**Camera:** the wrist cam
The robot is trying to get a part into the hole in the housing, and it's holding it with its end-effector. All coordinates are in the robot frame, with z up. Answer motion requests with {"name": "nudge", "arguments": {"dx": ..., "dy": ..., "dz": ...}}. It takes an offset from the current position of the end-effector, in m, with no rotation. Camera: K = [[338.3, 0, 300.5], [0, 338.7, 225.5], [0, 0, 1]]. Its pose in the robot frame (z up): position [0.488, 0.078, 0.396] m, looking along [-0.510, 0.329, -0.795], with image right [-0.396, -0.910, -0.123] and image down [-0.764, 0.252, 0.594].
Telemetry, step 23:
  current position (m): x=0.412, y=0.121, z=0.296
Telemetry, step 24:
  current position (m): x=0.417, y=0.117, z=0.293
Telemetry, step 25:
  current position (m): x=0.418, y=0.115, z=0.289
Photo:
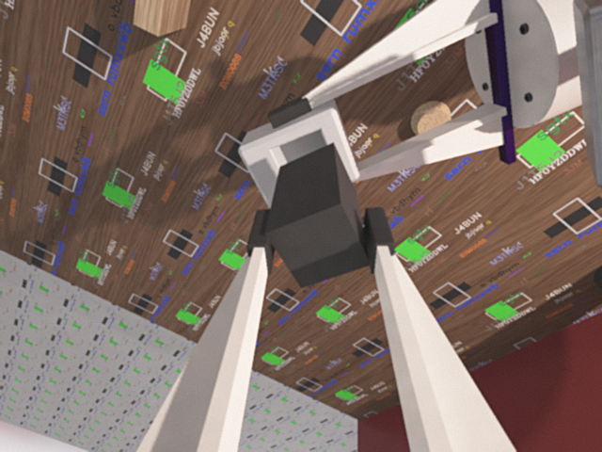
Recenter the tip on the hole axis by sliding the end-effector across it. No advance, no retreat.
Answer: {"name": "nudge", "arguments": {"dx": 0.000, "dy": 0.008, "dz": 0.001}}
